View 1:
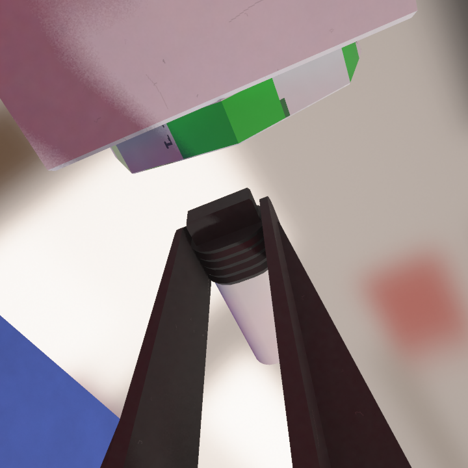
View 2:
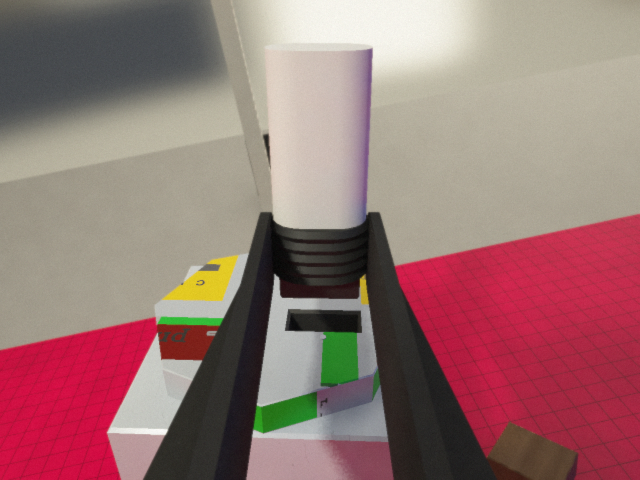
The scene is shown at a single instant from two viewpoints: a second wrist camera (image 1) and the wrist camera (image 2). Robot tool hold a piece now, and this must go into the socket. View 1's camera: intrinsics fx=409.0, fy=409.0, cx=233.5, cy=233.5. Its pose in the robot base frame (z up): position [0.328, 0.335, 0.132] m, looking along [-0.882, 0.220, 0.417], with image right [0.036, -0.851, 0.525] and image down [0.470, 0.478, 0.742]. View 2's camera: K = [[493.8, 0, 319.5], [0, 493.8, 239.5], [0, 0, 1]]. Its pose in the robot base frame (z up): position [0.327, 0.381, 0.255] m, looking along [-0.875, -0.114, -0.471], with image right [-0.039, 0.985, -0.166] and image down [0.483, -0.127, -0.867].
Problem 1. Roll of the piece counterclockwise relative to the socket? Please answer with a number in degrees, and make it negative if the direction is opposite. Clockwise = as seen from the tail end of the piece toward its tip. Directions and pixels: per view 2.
0

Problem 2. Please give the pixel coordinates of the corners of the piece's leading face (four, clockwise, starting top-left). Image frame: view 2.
(285, 282), (356, 283), (357, 299), (282, 298)

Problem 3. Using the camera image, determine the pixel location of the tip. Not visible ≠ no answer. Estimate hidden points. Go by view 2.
(320, 290)

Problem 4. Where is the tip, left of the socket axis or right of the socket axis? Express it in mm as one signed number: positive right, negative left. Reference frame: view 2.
-1.2

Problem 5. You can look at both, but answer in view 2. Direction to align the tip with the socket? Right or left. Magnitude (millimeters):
1.2 mm right

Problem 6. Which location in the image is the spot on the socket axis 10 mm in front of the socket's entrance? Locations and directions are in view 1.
(201, 159)

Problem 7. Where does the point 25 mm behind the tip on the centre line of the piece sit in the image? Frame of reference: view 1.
(246, 265)

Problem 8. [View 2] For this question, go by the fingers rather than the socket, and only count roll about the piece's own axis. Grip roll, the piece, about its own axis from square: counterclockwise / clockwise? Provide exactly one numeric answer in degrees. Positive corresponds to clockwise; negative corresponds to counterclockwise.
2

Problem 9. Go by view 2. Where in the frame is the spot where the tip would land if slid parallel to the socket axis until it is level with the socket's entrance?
(320, 348)

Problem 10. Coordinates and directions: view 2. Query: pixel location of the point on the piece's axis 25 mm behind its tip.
(319, 209)

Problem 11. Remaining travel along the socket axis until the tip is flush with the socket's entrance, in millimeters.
21.5 mm

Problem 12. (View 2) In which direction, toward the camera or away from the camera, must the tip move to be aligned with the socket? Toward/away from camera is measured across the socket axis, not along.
Away

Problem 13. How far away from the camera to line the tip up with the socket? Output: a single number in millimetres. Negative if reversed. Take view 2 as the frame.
13.7

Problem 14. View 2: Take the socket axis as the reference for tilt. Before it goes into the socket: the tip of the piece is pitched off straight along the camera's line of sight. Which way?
Toward the lens

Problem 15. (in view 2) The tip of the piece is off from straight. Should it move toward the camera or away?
away

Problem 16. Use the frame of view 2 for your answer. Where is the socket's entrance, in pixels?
(323, 320)

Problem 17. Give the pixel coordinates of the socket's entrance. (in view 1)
(188, 131)

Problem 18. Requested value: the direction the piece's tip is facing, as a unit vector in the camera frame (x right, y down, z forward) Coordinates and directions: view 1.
[-0.38, -0.79, -0.48]

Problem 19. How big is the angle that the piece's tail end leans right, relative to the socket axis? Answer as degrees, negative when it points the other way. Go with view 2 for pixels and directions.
0

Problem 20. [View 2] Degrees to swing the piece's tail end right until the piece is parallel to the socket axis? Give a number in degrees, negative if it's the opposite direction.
0

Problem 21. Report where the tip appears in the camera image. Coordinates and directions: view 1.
(217, 205)

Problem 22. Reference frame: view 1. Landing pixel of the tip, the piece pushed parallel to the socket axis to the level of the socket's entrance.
(187, 142)
